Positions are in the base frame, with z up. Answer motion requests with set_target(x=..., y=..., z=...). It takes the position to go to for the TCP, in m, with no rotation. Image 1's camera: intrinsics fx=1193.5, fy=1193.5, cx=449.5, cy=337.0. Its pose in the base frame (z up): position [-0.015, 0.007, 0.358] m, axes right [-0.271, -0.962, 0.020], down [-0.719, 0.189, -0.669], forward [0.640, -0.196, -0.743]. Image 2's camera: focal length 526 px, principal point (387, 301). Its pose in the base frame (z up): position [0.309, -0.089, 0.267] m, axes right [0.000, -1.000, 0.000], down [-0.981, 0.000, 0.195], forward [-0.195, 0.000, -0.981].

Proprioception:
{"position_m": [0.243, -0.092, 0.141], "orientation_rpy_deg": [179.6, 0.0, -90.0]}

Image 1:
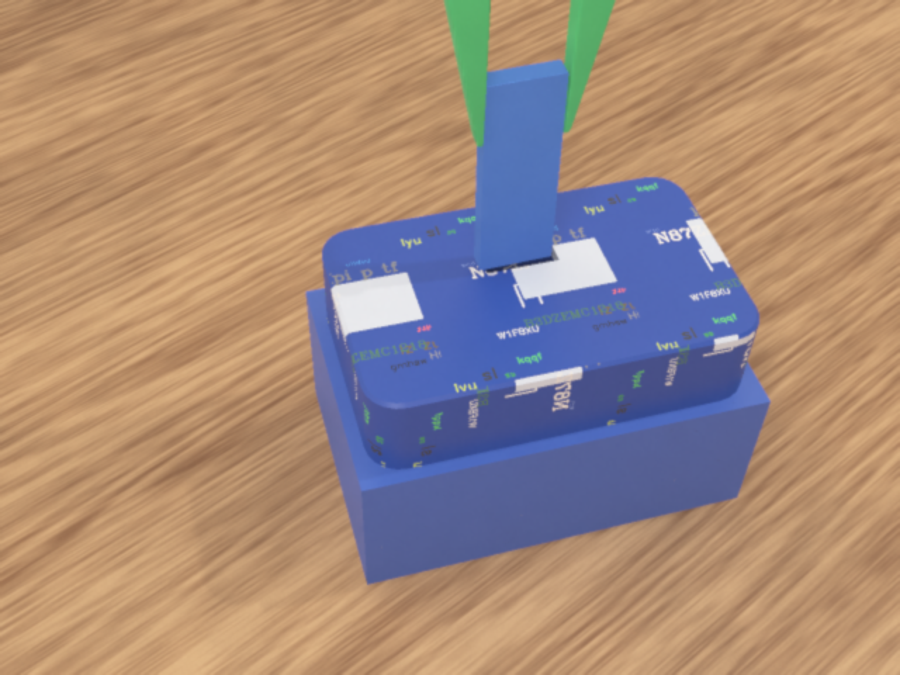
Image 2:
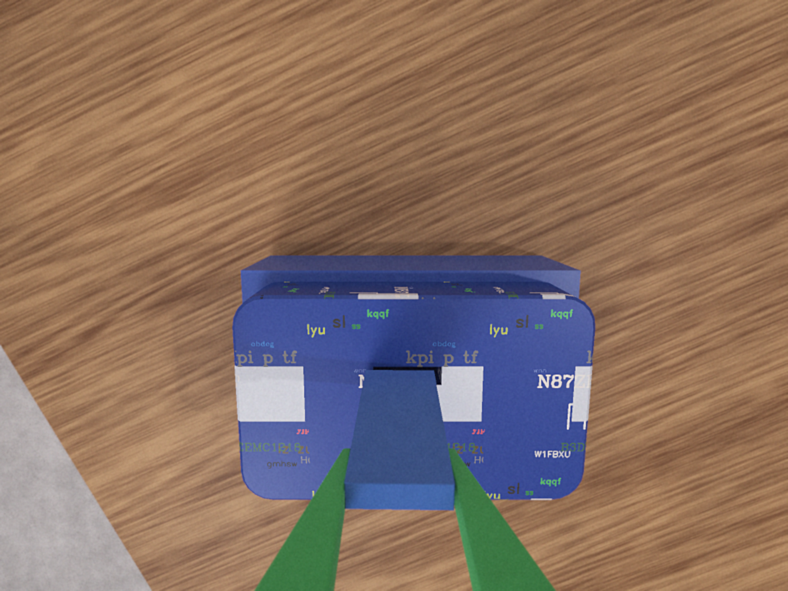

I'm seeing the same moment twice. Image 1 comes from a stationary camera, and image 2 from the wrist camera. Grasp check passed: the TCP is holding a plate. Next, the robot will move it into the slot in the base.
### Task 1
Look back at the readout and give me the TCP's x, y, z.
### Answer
[0.243, -0.092, 0.141]
